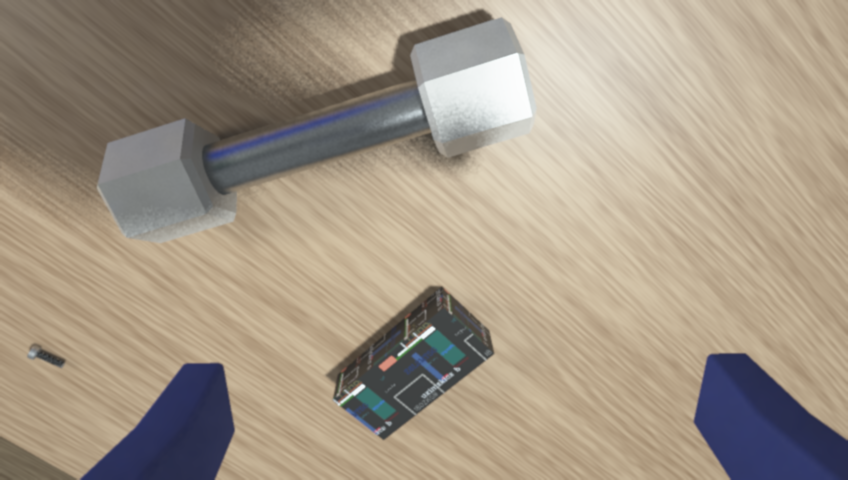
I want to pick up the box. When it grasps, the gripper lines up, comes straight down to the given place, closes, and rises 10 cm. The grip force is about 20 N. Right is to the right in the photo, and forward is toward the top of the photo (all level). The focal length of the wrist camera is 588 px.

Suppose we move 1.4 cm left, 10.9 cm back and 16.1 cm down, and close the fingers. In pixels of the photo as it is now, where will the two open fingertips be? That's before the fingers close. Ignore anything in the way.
(315, 372) and (509, 368)

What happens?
It's held firmly, and lifts cleanly.
